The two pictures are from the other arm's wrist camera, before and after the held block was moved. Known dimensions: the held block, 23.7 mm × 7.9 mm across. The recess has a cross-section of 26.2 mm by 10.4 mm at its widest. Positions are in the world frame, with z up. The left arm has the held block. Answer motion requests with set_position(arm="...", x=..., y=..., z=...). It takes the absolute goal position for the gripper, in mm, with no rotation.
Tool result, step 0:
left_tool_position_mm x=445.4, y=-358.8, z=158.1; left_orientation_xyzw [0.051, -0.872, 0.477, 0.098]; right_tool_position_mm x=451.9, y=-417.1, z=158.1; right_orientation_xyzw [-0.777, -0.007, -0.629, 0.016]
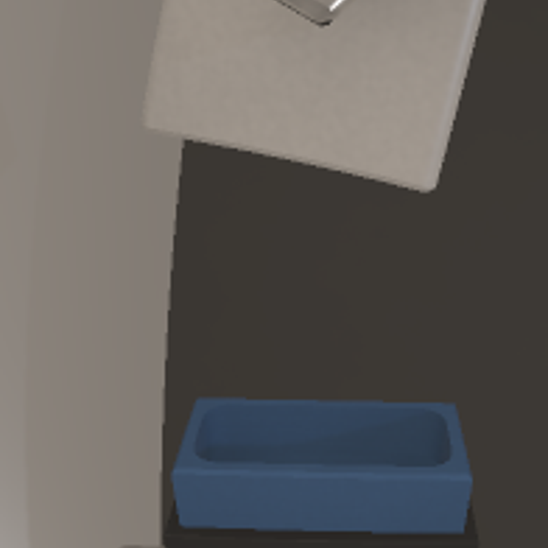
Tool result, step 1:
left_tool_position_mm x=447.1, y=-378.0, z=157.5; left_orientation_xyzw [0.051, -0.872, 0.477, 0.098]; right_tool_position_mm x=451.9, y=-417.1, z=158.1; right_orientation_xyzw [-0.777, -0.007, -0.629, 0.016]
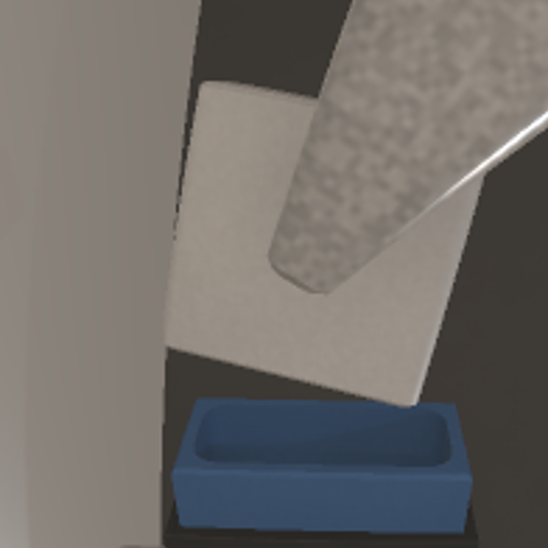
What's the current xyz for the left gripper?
x=447.1, y=-378.0, z=157.5
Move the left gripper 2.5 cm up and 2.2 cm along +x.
set_position(arm="left", x=469.1, y=-378.0, z=182.5)
